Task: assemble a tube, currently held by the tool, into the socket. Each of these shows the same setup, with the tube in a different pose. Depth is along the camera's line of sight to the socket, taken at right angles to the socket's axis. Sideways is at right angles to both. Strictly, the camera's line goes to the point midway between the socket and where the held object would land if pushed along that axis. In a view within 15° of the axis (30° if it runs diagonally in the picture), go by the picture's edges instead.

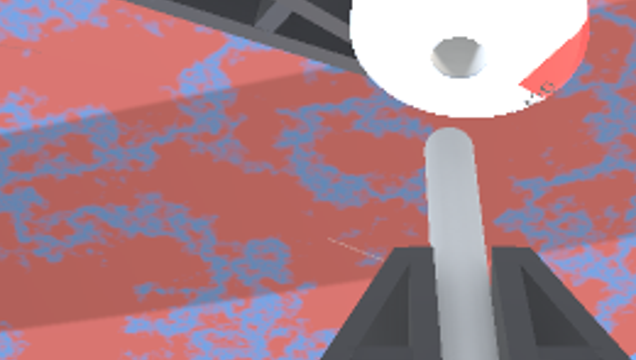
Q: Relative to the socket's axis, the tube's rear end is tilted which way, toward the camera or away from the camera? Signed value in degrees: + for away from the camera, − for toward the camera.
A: -21
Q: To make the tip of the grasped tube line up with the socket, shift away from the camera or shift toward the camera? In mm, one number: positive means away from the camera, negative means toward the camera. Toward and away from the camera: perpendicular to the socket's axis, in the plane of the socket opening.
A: -5.1
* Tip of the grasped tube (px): [448, 149]
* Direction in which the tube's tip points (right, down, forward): [-0.01, -0.35, 0.94]

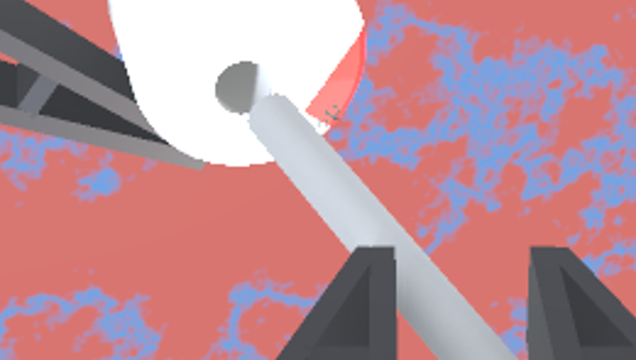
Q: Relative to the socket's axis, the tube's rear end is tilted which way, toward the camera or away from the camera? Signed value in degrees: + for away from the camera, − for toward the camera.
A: 14
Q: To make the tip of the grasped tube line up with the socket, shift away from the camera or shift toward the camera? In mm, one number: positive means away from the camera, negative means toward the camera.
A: 0.9
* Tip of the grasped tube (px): [270, 115]
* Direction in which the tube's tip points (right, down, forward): [-0.50, -0.48, 0.72]

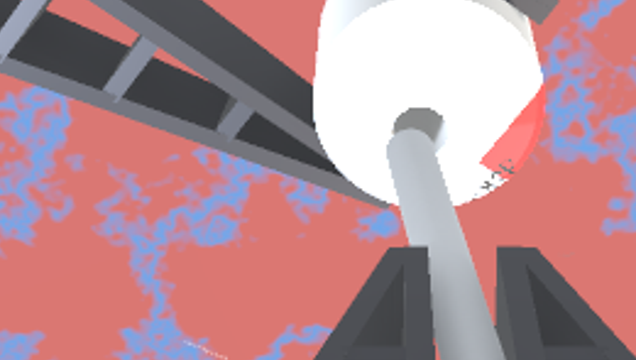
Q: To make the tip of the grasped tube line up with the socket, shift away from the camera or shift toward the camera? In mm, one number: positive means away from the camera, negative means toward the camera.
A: 2.0
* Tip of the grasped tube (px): [409, 151]
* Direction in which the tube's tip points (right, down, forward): [-0.12, -0.35, 0.93]

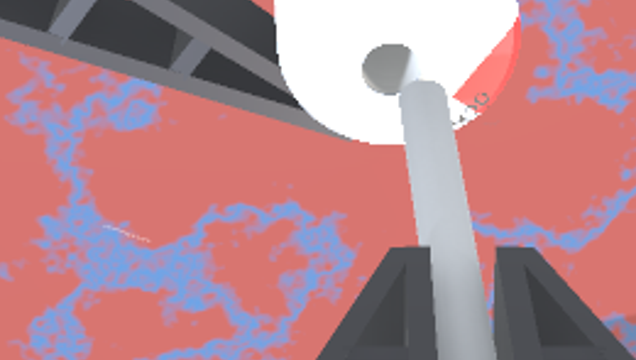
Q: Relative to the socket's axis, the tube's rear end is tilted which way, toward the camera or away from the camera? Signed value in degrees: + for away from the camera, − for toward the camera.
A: 5
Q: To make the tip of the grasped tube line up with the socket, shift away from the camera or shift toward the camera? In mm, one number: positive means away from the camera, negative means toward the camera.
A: -3.0
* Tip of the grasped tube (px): [422, 99]
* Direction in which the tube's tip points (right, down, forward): [-0.08, -0.53, 0.84]

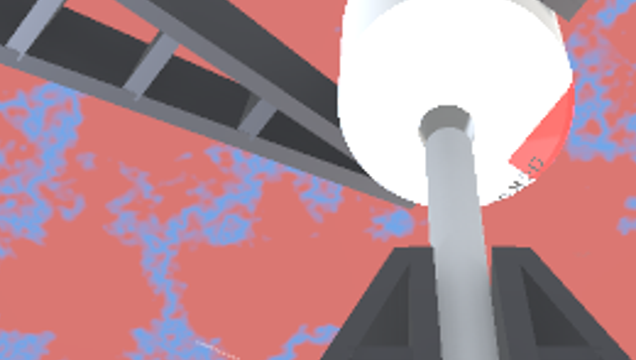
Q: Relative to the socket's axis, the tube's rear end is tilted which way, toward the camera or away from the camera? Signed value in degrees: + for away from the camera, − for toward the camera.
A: 0
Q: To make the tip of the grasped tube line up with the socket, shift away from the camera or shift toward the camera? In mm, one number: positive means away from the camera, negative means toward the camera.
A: 0.0
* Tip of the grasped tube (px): [448, 149]
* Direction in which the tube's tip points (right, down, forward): [-0.01, -0.35, 0.94]

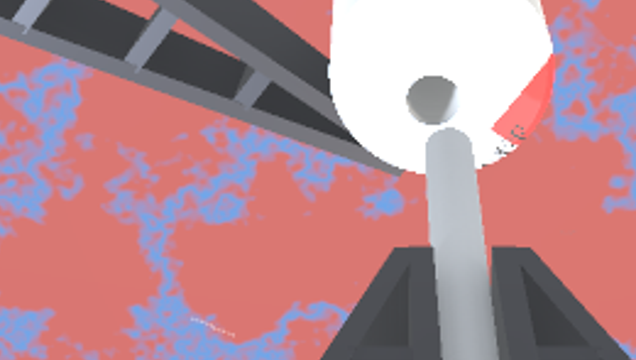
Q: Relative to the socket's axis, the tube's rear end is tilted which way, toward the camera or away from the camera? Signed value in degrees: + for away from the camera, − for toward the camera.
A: 0
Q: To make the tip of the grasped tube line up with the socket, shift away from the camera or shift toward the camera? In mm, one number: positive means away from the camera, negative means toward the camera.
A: 0.5
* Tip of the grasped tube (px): [448, 149]
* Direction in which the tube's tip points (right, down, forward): [-0.01, -0.35, 0.94]

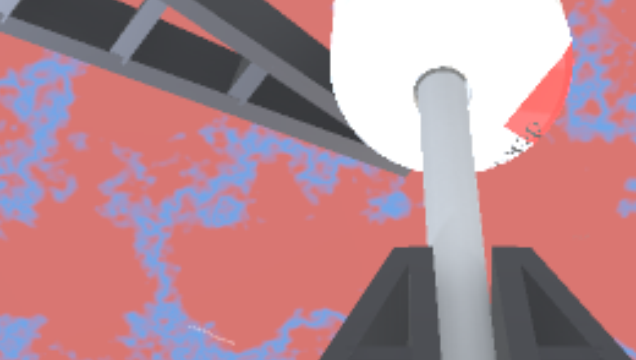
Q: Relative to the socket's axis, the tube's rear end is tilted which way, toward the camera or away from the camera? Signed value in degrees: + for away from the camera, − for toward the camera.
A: 13
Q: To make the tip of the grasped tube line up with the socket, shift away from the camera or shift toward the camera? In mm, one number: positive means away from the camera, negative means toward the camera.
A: 1.6
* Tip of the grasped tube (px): [442, 91]
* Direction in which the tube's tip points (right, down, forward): [-0.03, -0.56, 0.83]
